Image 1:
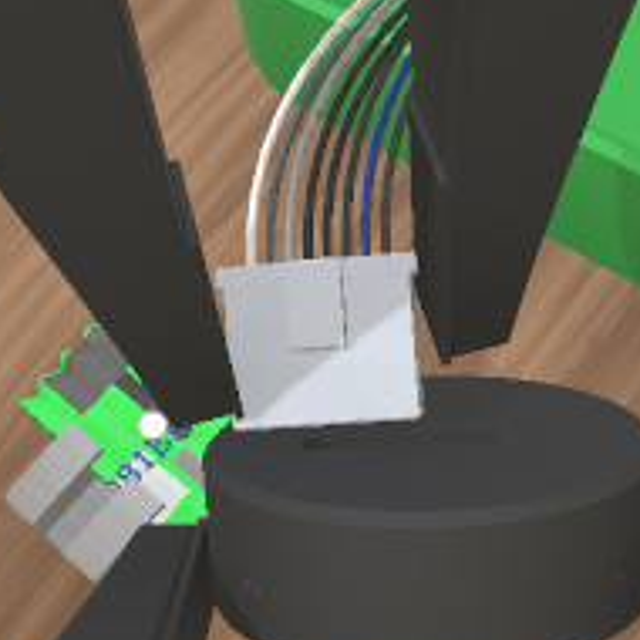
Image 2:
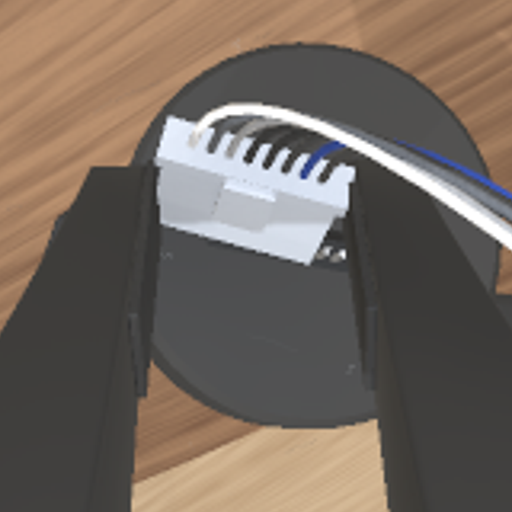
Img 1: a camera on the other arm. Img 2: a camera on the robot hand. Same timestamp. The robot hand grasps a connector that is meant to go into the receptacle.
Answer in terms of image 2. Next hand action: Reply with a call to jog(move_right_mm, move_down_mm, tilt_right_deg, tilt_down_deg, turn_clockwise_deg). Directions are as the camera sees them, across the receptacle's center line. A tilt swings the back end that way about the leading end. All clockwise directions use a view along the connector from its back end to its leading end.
jog(6.9, 1.2, 0, 15, -5)
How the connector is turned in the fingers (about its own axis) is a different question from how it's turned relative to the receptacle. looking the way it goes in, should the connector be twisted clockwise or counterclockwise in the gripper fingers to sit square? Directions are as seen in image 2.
counterclockwise
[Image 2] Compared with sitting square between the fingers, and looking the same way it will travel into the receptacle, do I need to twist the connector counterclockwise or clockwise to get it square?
counterclockwise
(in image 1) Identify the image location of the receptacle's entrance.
(398, 439)
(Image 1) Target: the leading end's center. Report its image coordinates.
(329, 424)
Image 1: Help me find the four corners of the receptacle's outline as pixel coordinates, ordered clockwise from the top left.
(306, 434), (492, 430), (494, 444), (302, 449)
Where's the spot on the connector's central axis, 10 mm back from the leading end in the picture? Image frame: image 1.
(322, 326)
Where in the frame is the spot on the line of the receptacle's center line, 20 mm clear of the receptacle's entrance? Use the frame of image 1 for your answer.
(392, 245)
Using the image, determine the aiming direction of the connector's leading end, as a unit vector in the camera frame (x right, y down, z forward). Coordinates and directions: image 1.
[0.07, 1.00, 0.03]
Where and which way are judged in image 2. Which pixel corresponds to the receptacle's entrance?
(289, 241)
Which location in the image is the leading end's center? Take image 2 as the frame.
(233, 226)
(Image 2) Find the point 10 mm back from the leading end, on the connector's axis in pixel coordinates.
(247, 189)
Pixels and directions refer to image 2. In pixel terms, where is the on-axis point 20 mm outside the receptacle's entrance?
(327, 213)
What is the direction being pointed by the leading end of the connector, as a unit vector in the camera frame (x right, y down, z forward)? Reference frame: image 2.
[-0.19, 0.54, 0.82]
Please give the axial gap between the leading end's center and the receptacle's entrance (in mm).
1.8 mm
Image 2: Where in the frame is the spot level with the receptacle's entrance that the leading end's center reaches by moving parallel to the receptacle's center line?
(231, 229)
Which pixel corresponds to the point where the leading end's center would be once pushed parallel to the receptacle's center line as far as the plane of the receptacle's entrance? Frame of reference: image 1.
(330, 441)
